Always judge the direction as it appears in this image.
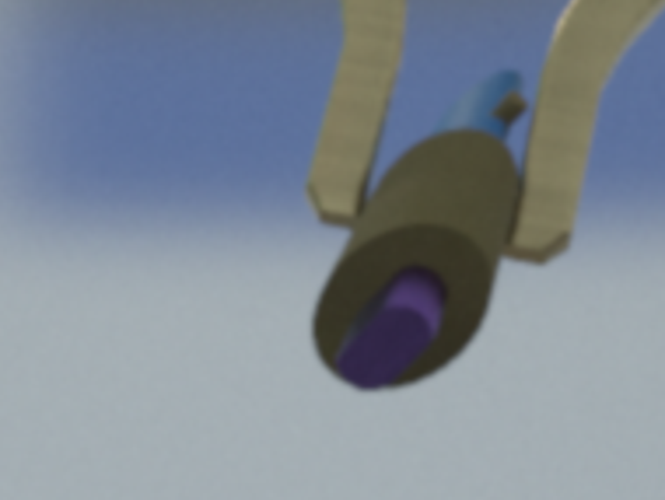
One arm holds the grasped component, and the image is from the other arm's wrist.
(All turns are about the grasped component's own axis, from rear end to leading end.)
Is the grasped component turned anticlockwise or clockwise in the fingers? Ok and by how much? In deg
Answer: Clockwise, 30°
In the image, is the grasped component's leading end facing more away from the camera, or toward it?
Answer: Toward
